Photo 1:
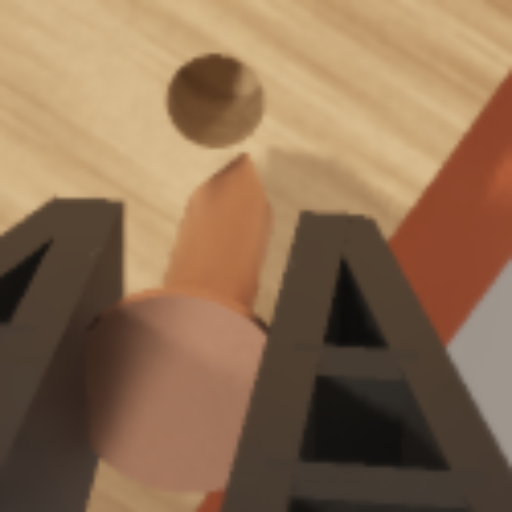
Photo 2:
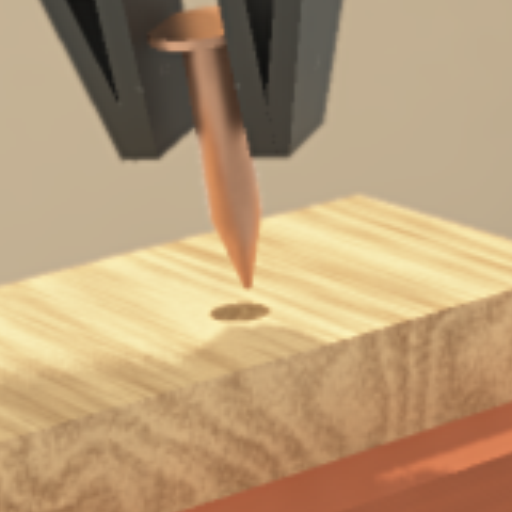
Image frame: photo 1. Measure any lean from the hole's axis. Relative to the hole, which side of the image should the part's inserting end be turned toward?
Left

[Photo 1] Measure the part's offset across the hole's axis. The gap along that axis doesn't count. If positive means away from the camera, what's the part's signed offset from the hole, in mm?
+2.1 mm

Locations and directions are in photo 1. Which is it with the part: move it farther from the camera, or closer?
Move it closer to the camera, 2.1 mm.

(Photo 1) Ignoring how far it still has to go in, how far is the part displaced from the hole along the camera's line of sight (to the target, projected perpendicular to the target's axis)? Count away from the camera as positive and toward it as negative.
+2.1 mm

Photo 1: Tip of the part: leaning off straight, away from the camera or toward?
Toward

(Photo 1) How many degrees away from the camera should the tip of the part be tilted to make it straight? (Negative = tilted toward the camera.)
6°

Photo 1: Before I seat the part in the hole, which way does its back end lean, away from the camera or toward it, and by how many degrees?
Away from the camera, by 6 degrees.

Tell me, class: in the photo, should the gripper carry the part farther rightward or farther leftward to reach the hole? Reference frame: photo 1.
It should carry it farther leftward.

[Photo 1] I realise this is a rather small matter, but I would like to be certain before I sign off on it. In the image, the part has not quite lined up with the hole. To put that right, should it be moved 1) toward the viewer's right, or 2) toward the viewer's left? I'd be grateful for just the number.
2

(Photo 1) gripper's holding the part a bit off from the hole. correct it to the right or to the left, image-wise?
to the left
